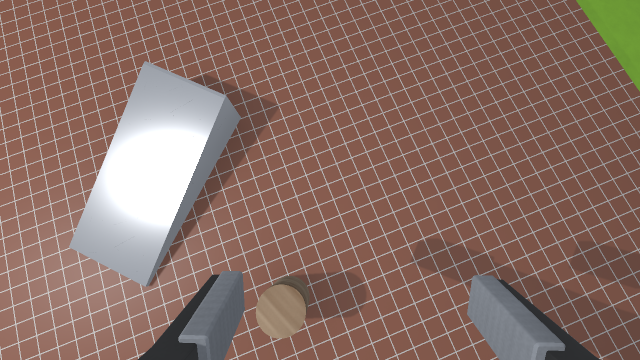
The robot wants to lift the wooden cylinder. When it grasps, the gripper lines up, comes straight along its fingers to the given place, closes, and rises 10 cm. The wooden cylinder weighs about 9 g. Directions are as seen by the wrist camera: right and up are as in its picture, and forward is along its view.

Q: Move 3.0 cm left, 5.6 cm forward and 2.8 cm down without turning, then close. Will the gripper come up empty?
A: No

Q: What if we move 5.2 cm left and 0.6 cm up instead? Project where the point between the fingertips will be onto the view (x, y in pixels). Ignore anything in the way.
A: (187, 274)

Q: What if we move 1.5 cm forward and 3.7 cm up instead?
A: (350, 173)

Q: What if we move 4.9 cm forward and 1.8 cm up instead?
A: (342, 214)
